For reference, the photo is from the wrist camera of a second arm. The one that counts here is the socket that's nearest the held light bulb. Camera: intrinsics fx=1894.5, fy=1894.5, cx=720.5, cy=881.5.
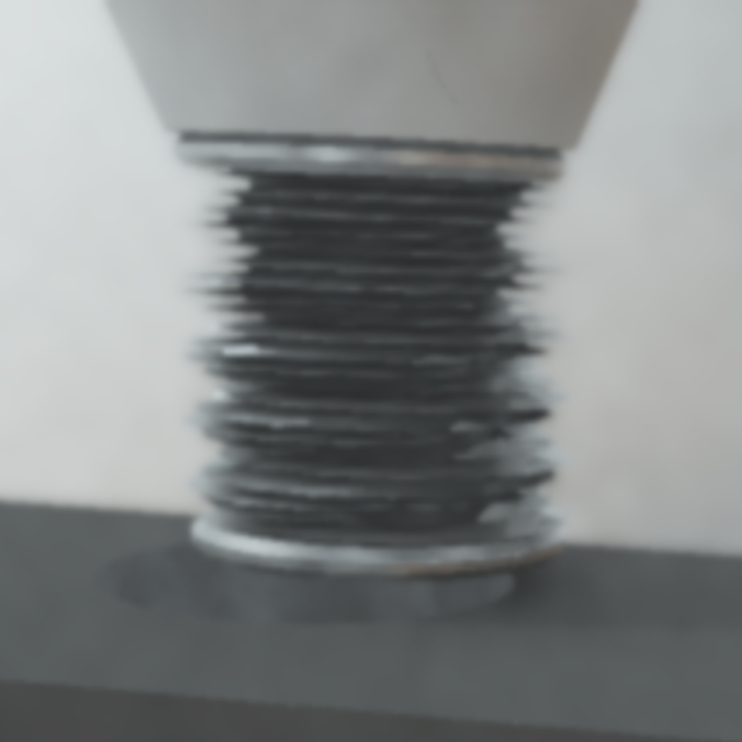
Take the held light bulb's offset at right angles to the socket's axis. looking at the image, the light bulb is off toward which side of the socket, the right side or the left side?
the right side

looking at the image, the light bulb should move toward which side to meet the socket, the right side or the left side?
the left side

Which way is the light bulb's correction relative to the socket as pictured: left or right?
Left
